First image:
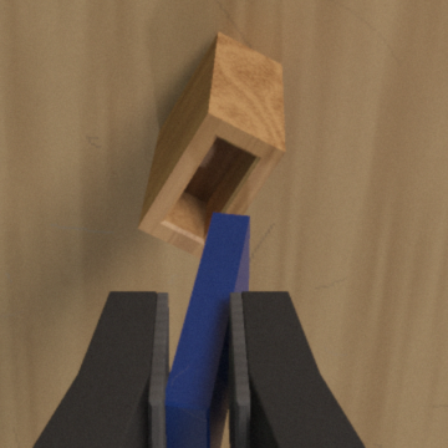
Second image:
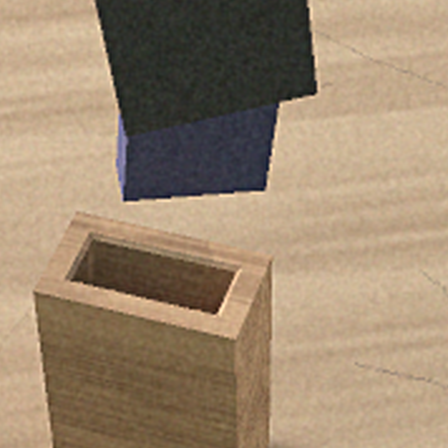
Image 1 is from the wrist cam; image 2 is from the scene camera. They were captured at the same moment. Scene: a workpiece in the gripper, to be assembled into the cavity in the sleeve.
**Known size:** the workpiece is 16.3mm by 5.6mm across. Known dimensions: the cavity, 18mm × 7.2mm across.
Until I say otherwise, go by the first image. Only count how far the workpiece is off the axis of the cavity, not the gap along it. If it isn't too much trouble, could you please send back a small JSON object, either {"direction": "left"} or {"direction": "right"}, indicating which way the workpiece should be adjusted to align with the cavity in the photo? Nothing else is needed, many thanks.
{"direction": "left"}

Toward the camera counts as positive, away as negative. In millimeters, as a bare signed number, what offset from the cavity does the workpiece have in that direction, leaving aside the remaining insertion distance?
-5

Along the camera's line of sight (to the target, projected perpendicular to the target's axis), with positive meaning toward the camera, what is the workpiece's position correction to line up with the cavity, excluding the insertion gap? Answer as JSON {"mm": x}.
{"mm": 5}

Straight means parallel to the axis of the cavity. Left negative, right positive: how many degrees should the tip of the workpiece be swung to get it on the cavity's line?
-6°

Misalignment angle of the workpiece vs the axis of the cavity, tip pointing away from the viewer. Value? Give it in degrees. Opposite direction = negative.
-5

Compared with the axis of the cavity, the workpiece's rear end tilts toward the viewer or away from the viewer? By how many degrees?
Away, 5 deg

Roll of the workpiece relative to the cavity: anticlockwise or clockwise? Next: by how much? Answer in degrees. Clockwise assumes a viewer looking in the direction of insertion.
Anticlockwise, 28 deg

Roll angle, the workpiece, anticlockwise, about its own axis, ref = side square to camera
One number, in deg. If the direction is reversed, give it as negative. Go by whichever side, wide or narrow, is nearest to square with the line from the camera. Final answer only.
10
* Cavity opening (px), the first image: (209, 191)
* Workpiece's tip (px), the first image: (231, 255)
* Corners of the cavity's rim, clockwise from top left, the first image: (216, 138), (256, 158), (203, 241), (164, 222)
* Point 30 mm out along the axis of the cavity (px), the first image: (197, 307)
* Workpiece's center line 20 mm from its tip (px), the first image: (210, 348)
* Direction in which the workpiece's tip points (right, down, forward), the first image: [0.17, -0.47, 0.87]
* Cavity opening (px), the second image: (153, 273)
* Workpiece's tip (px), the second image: (190, 179)
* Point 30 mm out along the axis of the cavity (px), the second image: (142, 71)
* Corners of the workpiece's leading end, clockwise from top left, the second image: (115, 167), (256, 156), (265, 192), (122, 204)
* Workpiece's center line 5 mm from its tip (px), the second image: (193, 150)
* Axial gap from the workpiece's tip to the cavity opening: 10 mm
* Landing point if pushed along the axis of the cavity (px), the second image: (192, 243)
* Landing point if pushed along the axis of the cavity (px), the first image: (233, 219)

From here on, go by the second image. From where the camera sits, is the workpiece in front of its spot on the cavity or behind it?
behind

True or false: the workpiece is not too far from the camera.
False
